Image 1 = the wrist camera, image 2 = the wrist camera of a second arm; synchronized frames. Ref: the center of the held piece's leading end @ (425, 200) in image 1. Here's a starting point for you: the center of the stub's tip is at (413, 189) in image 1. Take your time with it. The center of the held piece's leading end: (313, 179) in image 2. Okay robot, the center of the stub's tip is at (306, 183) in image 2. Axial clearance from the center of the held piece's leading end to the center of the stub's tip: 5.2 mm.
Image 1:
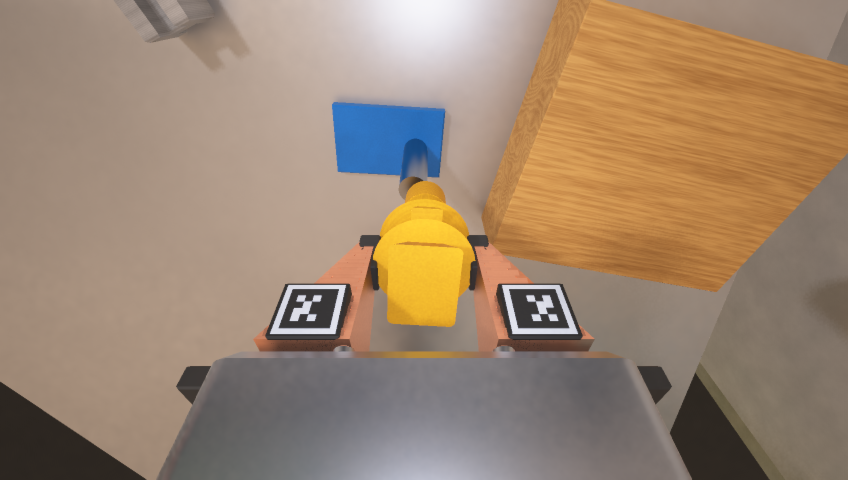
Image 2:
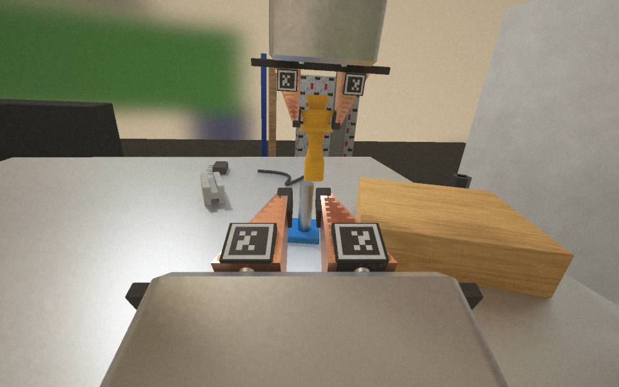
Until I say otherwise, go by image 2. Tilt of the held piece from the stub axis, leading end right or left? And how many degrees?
Right, 1.1°
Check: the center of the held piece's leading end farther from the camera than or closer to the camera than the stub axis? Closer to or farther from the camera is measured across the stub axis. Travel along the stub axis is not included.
Closer
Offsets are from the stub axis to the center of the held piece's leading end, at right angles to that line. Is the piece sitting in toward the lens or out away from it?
in
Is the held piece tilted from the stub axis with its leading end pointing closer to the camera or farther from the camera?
Closer
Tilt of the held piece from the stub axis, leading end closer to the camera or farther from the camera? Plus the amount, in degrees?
Closer, 10.0°
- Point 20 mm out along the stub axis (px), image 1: (411, 210)
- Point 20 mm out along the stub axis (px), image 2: (308, 164)
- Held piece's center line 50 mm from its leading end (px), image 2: (316, 128)
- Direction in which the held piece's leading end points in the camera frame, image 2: [-0.04, 0.98, 0.21]
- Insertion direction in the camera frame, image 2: [-0.05, 0.92, 0.38]
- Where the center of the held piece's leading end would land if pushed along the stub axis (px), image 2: (313, 184)
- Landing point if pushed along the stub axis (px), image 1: (425, 195)
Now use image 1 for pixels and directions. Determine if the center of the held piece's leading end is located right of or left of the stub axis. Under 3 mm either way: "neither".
Right
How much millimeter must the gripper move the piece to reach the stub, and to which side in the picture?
6 mm to the left
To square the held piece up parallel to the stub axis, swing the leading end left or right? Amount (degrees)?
Left, 0.8°
